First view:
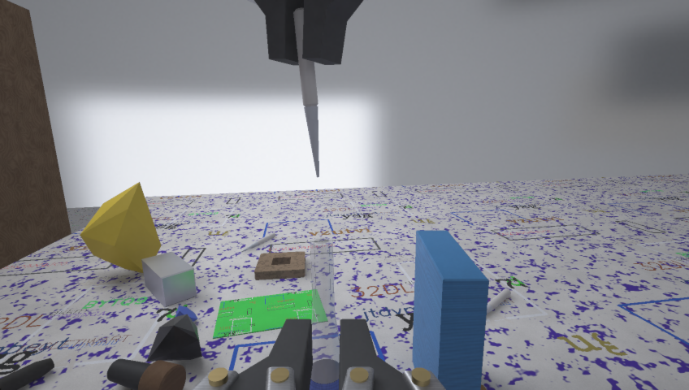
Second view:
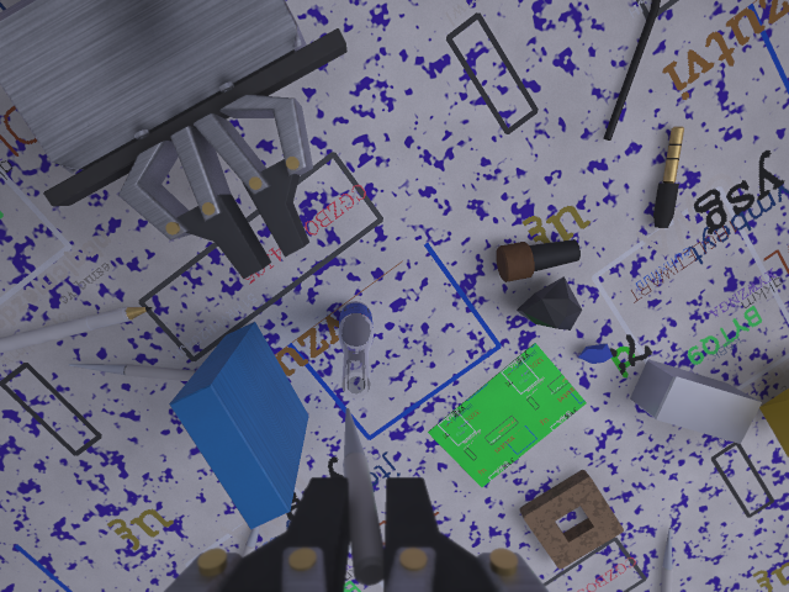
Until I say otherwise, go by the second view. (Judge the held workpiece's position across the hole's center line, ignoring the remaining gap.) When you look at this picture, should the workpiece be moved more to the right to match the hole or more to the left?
right

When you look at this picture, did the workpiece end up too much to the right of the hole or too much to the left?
left

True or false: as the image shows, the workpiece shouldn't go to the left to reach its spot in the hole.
True

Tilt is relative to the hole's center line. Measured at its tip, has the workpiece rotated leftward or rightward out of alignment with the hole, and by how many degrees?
Leftward, 5°

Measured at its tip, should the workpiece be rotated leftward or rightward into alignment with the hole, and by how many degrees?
Rightward, 5°

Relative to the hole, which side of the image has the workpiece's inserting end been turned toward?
Left

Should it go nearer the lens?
No

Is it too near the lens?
Yes
